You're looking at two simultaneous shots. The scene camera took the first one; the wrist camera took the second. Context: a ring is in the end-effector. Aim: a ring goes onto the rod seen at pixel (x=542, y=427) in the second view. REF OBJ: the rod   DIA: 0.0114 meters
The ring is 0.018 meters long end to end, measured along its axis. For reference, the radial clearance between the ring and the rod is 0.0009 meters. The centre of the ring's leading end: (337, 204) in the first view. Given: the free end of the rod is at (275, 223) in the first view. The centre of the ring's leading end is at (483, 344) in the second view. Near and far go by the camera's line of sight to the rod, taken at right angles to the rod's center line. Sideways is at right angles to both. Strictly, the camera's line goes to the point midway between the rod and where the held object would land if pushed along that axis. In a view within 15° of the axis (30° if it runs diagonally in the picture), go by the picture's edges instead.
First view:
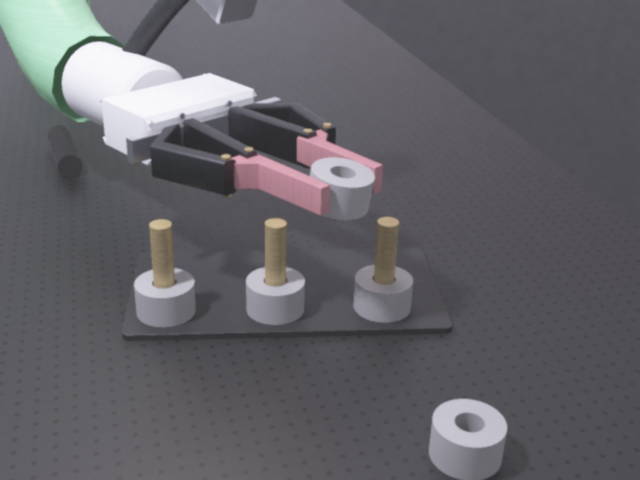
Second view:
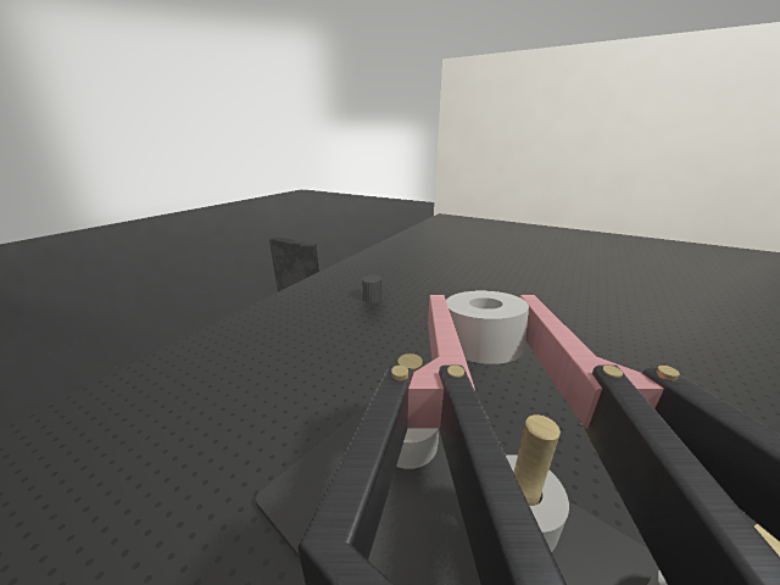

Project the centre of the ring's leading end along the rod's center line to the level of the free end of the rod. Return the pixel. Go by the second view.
(479, 374)
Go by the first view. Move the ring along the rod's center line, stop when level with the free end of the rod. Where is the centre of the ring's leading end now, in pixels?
(335, 232)
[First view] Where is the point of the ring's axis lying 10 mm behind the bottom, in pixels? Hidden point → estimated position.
(340, 187)
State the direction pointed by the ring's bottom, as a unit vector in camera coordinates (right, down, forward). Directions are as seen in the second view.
[0.05, 0.95, 0.31]
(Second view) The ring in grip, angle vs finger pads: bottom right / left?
Right
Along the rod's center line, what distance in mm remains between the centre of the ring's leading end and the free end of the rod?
15.9 mm
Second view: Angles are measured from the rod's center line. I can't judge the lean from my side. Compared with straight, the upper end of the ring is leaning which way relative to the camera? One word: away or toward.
away
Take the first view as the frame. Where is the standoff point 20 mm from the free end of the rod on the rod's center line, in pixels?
(275, 188)
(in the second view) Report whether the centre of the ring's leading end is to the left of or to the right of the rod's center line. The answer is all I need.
Left
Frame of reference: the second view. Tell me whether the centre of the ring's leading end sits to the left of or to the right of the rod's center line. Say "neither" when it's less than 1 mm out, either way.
Left
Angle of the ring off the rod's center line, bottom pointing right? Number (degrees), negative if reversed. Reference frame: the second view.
6
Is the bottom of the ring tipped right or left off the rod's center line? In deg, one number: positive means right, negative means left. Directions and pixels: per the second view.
6
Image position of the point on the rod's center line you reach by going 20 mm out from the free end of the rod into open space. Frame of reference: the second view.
(554, 383)
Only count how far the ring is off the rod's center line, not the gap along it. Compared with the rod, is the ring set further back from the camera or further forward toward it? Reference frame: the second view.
Further back
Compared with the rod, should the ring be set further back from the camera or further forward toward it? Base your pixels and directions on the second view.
Further forward
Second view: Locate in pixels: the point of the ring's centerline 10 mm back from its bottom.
(484, 322)
